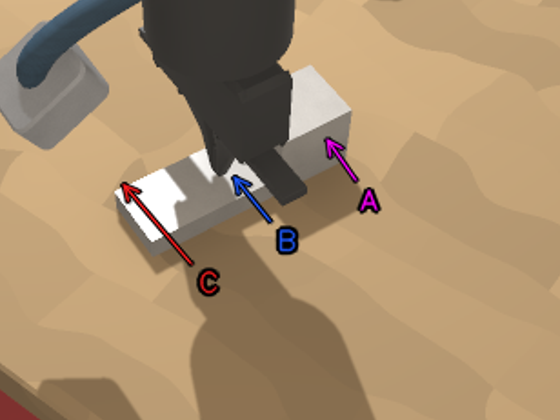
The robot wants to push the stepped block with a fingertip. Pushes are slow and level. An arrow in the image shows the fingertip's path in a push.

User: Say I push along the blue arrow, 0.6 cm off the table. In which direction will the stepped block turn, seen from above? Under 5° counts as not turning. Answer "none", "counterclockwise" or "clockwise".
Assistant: clockwise
